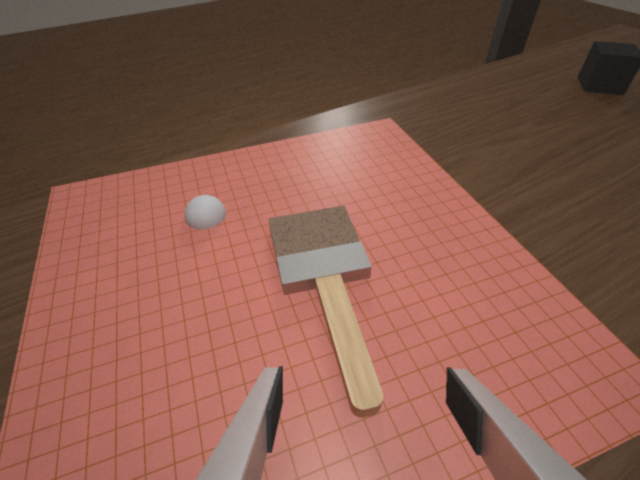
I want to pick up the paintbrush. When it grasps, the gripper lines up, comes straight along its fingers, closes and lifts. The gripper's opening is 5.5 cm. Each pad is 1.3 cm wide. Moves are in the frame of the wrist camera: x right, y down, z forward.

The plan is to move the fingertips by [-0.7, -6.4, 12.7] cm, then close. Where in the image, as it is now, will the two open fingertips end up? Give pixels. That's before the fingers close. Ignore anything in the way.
[291, 217] and [373, 217]

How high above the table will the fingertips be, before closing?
4.9 cm

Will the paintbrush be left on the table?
Yes
